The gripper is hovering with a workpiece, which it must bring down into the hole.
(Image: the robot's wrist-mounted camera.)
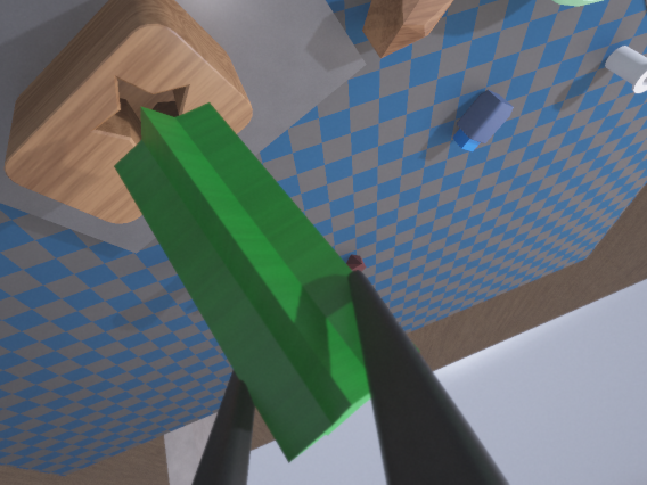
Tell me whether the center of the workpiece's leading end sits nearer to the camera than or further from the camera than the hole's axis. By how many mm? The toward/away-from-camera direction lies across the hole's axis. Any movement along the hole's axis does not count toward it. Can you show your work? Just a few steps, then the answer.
Tip at [171, 144], hole at [150, 121]
Gap along the axis ≈ 27.1 mm
Pushed straight in, it lands at [161, 100]
Its miss has a component of 19.2 px nearer to the camera
Scale that way ≈ 2.24 px/mm
Offset = 19.2 / 2.24 = 8.6 mm
Answer: Nearer, 8.6 mm
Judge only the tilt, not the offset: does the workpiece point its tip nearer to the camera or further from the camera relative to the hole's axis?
Nearer
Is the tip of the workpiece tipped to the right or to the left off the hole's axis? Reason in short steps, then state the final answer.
Tip at [171, 144]
50 mm back along its center line: [246, 249]
If it were straight, that would be at [196, 258]
The difference has a component of 52.1 px to the right
At about 3.67 px/mm, that's 52.1 / 3.67 = 14.2 mm
Its back end leans asin(14.2 / 50) = 16° that way, so its tip points to the left
Answer: Left
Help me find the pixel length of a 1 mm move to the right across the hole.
2.7
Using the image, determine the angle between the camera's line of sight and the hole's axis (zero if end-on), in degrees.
35 degrees
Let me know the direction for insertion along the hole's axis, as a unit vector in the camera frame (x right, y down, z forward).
[-0.34, -0.71, 0.61]
